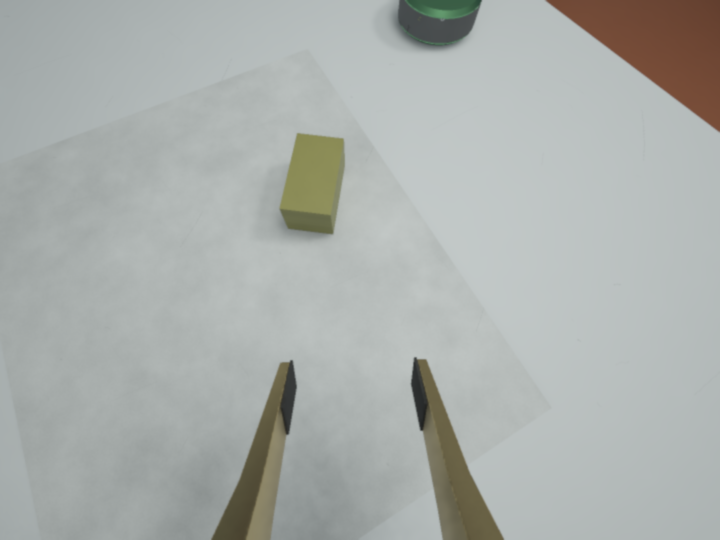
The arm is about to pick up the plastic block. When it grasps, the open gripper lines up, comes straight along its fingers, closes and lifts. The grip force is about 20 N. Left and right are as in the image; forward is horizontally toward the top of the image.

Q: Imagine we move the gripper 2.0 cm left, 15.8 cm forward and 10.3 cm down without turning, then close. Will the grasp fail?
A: Yes

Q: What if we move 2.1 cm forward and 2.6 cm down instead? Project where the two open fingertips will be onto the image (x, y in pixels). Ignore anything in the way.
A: (307, 326) and (400, 324)

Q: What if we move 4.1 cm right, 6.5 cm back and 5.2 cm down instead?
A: (395, 524) and (488, 521)

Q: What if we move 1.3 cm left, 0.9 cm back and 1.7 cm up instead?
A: (241, 402) and (381, 398)

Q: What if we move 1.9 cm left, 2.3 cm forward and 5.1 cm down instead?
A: (278, 329) and (358, 328)

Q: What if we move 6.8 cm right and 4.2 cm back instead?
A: (496, 507) and (624, 502)

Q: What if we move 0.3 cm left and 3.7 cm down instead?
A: (301, 374) and (391, 372)

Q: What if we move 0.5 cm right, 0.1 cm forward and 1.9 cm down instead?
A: (314, 370) and (416, 368)
